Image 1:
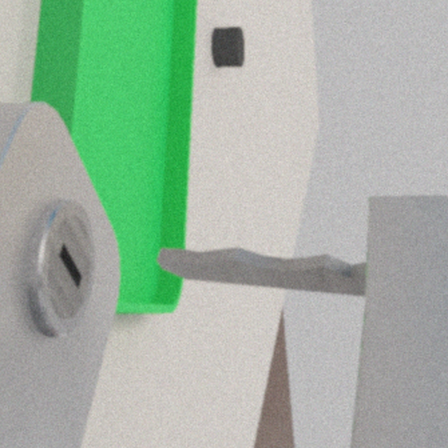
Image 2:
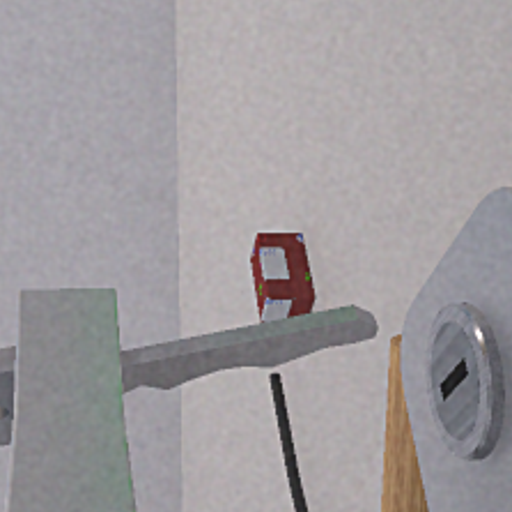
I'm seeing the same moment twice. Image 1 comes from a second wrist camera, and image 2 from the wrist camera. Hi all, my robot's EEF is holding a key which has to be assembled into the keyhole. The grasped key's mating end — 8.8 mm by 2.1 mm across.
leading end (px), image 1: (161, 258)
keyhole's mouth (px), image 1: (70, 266)
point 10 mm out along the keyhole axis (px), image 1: (140, 264)
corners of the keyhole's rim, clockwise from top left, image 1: (63, 242), (82, 276), (77, 290), (58, 255)
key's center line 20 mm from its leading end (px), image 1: (285, 269)
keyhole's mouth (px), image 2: (454, 379)
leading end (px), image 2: (373, 325)
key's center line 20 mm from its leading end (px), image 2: (218, 356)
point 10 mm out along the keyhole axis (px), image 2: (375, 379)
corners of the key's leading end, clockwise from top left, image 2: (372, 312), (378, 327), (375, 337), (369, 323)
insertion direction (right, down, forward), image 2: [1.00, 0.01, -0.01]
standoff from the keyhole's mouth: 10.9 mm
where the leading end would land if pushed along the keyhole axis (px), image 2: (460, 326)
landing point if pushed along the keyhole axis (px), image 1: (90, 260)
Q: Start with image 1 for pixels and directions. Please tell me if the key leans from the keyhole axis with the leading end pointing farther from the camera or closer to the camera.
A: farther
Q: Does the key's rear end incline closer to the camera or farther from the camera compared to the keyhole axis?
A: closer
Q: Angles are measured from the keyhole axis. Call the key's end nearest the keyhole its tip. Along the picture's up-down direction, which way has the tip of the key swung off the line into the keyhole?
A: Upward
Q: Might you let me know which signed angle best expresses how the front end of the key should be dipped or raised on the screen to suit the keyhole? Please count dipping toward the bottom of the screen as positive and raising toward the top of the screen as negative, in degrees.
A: +6°
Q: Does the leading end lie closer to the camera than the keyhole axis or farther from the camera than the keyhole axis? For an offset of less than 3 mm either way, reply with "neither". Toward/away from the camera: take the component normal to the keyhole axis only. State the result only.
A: farther
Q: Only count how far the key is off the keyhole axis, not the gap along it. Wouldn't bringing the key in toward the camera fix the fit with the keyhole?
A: Yes
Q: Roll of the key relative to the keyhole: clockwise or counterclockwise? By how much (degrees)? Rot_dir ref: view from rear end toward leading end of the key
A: 5° counterclockwise
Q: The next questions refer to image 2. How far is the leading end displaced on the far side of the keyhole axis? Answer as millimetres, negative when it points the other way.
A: -3.2
